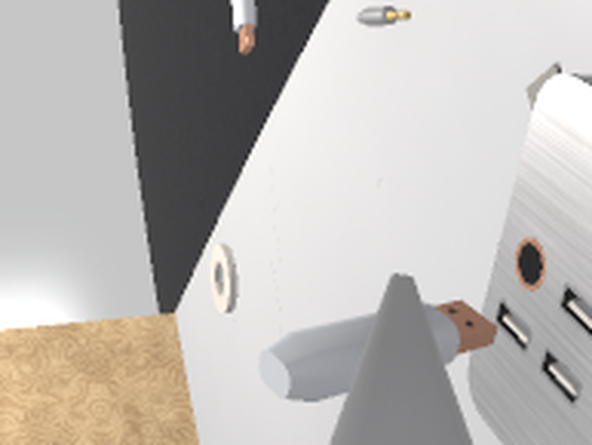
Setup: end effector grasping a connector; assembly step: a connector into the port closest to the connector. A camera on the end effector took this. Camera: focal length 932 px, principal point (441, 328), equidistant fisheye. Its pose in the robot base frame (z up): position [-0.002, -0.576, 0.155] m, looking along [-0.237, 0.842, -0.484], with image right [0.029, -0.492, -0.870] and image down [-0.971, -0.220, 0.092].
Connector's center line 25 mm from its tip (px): (388, 344)
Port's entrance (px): (513, 326)

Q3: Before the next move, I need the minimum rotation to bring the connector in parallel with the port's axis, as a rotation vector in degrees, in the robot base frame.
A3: [-14, 2, 0]
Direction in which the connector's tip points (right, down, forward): [0.72, -0.18, 0.67]
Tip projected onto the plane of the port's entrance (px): (506, 318)
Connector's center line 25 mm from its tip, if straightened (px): (371, 332)

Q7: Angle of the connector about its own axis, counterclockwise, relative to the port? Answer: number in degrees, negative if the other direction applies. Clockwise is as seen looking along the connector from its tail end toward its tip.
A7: 0
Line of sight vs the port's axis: 57°

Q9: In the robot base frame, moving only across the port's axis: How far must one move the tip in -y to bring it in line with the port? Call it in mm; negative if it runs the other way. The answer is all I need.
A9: 3

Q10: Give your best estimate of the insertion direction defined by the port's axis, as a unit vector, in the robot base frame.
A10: [0.00, 0.00, -1.00]

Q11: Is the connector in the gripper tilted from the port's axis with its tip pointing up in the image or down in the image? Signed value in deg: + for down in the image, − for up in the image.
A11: -6
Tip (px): (477, 321)

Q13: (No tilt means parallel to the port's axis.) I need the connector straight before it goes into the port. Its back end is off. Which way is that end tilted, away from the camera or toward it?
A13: Toward the camera.

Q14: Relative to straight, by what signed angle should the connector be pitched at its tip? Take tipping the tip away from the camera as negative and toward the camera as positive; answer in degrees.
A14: +13°
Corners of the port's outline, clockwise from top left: (501, 301), (530, 332), (524, 351), (496, 320)
